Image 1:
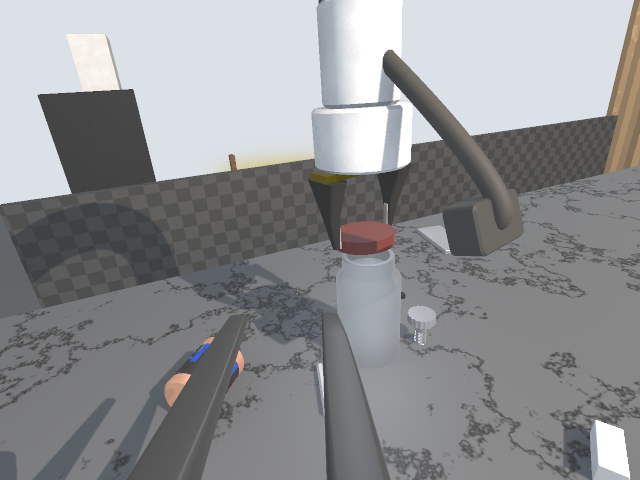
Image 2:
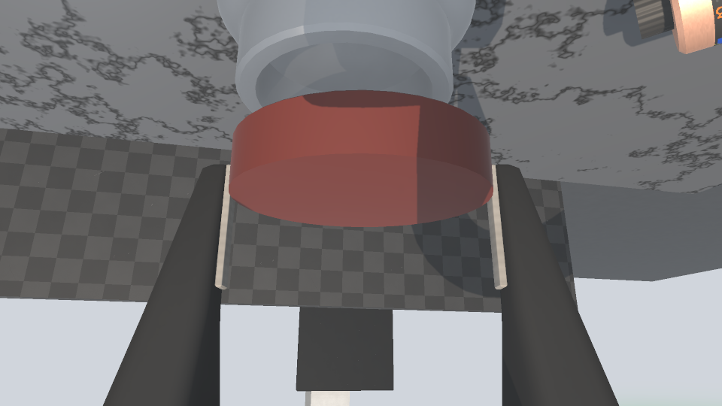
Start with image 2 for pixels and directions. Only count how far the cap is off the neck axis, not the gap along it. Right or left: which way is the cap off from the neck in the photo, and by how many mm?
Right, 3.9 mm
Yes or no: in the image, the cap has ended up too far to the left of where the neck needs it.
No
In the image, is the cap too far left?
No
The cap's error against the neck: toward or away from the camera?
Away
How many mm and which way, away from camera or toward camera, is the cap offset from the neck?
1.4 mm away from the camera.
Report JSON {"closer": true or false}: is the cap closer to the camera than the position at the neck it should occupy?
{"closer": false}
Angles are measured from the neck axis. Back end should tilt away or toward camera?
toward
